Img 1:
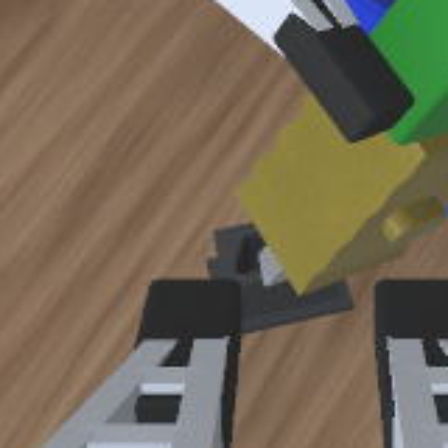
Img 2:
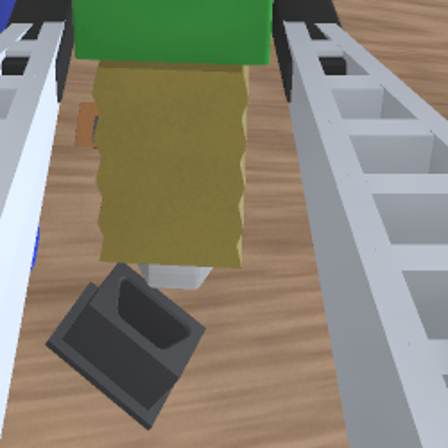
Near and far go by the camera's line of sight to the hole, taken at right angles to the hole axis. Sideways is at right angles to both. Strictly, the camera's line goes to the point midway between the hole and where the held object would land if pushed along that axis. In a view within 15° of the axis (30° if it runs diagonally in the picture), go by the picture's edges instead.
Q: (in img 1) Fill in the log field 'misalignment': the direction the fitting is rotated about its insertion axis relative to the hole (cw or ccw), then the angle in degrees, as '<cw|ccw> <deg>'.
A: ccw 20
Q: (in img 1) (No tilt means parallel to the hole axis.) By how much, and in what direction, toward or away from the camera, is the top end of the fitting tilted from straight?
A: 4° away from the camera
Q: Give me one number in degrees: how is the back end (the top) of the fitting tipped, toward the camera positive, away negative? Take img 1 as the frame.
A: -4°
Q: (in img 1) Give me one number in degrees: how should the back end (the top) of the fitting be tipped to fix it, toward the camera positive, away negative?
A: +4°
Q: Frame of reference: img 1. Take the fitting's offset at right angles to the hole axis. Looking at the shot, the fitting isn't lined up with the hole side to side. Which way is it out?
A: Right
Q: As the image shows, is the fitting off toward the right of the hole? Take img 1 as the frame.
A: Yes
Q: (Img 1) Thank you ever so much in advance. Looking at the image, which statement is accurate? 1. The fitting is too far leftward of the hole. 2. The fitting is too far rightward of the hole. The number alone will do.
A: 2
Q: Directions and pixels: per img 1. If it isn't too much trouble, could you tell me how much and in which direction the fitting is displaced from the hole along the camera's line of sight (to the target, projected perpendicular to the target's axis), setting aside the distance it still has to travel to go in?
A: 6.3 mm toward the camera
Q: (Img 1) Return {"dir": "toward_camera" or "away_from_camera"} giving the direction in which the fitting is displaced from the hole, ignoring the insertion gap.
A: {"dir": "toward_camera"}
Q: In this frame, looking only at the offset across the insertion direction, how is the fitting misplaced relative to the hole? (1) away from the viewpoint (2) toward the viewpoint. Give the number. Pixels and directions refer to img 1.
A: 2
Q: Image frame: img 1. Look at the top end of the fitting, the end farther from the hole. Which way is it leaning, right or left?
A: Right
